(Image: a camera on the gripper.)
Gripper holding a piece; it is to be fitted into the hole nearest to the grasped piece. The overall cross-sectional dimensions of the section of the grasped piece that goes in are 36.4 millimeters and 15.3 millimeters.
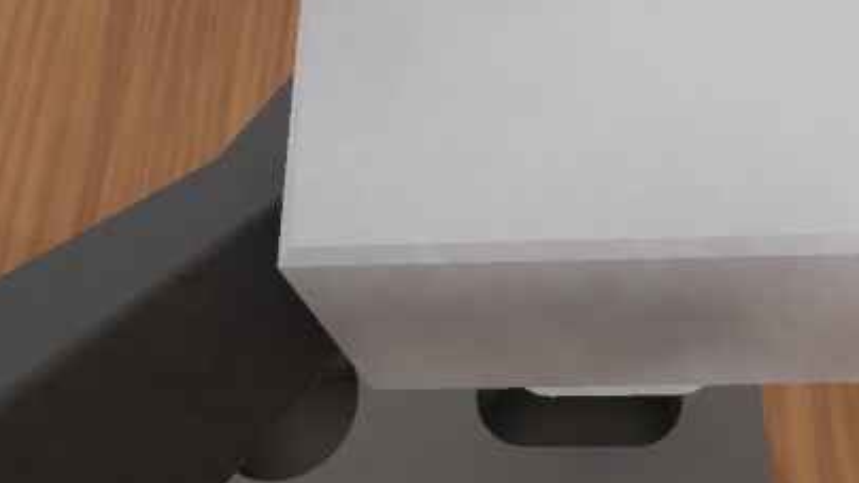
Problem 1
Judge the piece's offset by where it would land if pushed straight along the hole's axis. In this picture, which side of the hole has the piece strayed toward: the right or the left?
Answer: It has strayed toward the right.

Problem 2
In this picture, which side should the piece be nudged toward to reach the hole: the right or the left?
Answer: It should be nudged toward the left.
